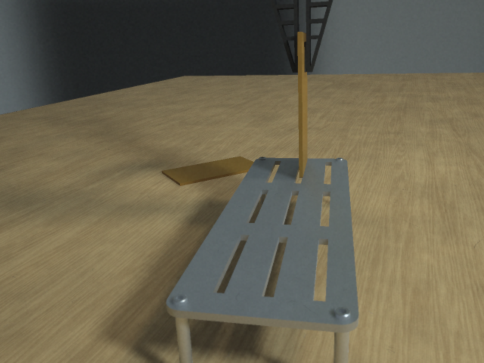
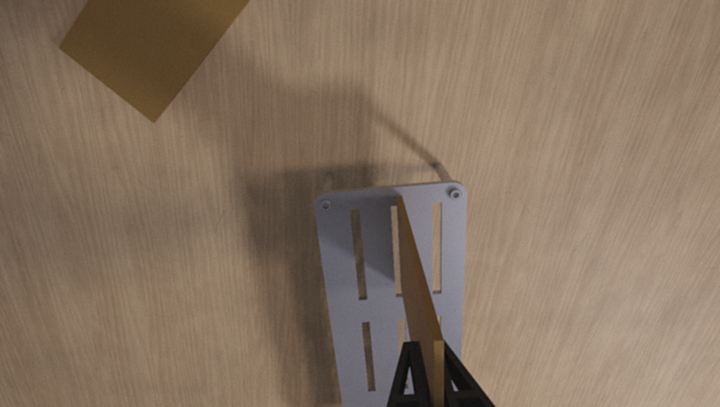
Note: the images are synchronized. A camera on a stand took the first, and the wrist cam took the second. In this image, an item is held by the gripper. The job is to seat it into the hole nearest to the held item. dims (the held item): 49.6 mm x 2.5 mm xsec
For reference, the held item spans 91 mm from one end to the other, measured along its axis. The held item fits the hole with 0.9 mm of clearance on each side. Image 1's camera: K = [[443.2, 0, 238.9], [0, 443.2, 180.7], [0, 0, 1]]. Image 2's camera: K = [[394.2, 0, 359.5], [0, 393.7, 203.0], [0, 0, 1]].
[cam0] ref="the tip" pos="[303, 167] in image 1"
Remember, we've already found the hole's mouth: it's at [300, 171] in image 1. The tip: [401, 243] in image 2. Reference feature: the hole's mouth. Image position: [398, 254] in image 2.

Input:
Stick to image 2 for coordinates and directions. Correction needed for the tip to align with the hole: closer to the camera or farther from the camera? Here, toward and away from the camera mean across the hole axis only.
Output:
Farther
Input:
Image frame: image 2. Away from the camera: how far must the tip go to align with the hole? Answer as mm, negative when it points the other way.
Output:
5.7
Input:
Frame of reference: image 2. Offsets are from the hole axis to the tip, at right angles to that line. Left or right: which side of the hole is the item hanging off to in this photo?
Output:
right
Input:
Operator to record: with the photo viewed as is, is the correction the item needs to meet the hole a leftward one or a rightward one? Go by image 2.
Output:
Leftward
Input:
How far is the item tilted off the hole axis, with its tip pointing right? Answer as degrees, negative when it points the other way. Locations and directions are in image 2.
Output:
0.4
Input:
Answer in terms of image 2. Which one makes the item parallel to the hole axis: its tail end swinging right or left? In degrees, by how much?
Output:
Right, 0.4 degrees
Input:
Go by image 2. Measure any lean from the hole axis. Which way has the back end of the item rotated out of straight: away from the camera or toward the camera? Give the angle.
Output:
Toward the camera, 1.6°
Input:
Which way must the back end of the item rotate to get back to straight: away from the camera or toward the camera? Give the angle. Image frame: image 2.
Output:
Away from the camera, 1.6°
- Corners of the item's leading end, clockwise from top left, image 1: [304, 159], [307, 159], [302, 177], [299, 177]
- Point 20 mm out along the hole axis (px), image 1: [300, 143]
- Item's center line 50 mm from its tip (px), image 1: [303, 96]
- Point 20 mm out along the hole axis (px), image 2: [403, 278]
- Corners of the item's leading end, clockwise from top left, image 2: [396, 195], [401, 195], [405, 287], [400, 287]
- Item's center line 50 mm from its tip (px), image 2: [416, 312]
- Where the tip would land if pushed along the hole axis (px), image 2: [401, 243]
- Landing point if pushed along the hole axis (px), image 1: [303, 169]
